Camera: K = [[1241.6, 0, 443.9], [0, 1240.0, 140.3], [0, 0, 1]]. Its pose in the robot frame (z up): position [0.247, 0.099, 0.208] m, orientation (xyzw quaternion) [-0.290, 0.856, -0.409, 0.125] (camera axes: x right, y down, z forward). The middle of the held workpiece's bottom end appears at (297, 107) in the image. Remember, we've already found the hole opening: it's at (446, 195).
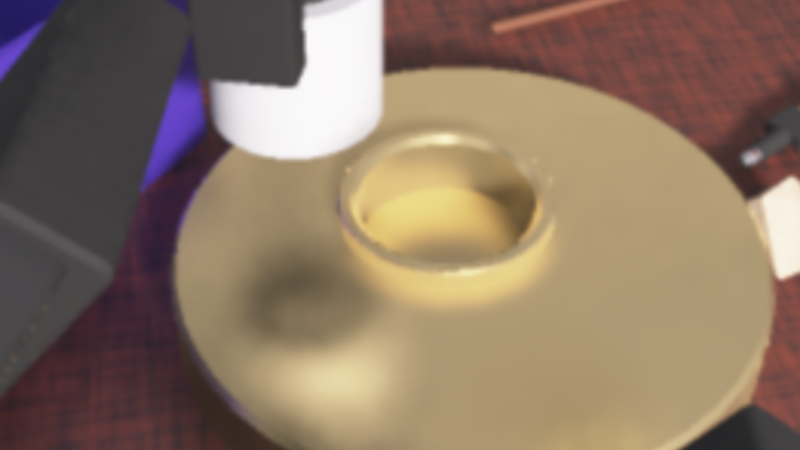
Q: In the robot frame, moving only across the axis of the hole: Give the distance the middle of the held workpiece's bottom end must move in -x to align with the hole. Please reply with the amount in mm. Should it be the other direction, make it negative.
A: 25
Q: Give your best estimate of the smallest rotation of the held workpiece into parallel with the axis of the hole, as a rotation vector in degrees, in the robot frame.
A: [-3, -2, 0]
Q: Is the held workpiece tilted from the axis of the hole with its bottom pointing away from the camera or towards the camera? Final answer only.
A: Towards
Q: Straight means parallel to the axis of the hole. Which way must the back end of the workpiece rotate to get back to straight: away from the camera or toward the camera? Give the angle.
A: Toward the camera, 3.1°
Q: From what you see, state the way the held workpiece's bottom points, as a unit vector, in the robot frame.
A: [-0.03, 0.05, -1.00]
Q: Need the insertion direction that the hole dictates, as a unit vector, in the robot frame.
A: [0.00, 0.00, -1.00]
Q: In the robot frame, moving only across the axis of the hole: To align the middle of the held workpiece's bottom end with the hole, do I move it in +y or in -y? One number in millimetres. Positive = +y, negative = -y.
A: -20
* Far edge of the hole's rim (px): (442, 138)
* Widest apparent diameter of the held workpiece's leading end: 169 px
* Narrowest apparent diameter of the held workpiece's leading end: 95 px
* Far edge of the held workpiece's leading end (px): (300, 61)
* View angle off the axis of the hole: 48.1°
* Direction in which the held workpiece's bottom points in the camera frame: [-0.03, 0.81, 0.59]
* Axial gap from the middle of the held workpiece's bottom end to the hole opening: 25 mm
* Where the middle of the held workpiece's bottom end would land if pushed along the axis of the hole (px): (303, 196)
